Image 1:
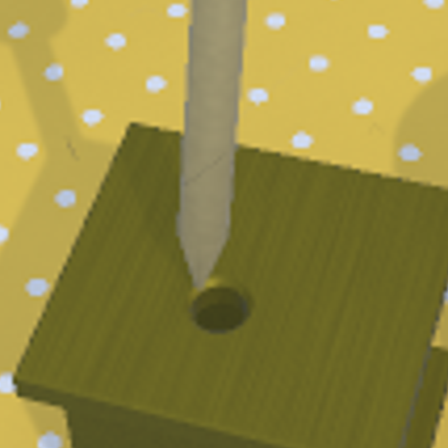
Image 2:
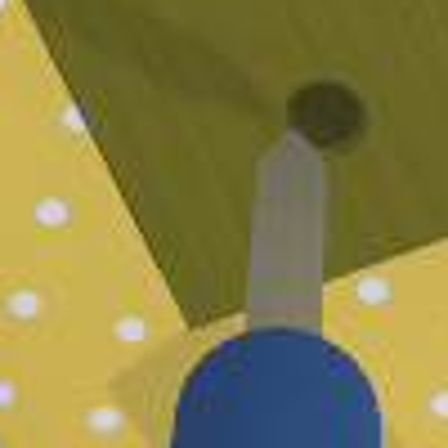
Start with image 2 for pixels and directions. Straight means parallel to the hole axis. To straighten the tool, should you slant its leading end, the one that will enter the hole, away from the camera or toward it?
toward

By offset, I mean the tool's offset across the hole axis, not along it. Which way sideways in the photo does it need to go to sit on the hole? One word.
right

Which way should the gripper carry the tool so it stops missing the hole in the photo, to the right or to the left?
It should carry it to the right.
